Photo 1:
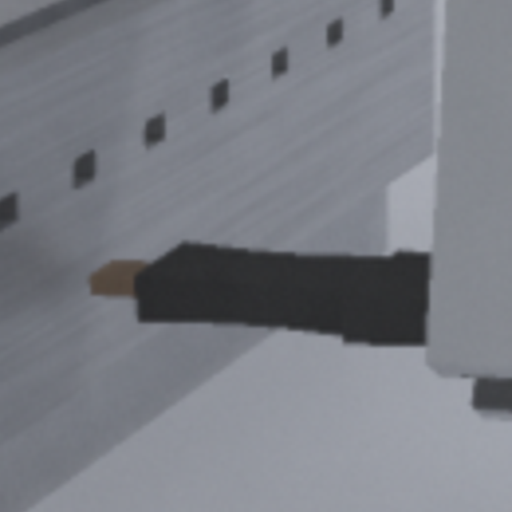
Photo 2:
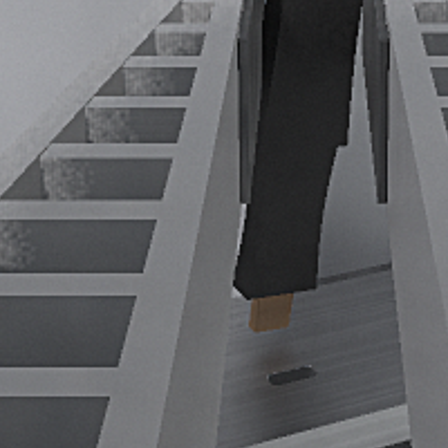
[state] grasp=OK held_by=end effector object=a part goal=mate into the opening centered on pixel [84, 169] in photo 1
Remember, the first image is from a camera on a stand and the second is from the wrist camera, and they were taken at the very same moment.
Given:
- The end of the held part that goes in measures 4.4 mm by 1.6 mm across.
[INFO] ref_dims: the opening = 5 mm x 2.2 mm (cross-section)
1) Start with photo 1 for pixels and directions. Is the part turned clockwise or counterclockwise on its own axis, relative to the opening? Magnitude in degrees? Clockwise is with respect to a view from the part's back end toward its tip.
Counterclockwise, 6.3°
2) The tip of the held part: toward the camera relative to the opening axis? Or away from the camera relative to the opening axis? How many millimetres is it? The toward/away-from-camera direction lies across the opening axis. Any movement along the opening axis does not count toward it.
Away, 0.9 mm
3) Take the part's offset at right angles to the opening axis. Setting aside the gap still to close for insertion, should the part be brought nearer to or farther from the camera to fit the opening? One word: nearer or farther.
nearer
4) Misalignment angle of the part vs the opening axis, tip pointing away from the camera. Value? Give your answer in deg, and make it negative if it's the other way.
8.0
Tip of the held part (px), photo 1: (102, 276)
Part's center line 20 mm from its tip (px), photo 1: (356, 295)
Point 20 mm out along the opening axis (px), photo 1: (352, 187)
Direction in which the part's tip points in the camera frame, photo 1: [-0.95, -0.08, 0.30]
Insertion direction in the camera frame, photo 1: [-0.98, -0.08, 0.16]
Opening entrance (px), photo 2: (291, 375)
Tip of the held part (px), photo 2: (268, 326)
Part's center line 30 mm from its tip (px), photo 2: (305, 62)
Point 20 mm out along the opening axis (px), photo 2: (291, 196)
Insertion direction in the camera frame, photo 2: [0.00, 0.96, 0.28]
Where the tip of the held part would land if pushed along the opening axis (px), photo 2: (268, 339)
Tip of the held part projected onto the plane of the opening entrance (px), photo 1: (82, 275)
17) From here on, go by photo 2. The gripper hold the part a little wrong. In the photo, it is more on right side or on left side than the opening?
Left side
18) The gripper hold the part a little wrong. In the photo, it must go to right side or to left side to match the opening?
Right side
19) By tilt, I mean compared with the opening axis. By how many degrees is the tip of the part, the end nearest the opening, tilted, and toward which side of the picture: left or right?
7.8° to the left
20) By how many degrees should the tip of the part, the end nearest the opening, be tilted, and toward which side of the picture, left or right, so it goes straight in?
7.8° to the right
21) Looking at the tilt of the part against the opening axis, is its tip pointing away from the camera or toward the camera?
Toward
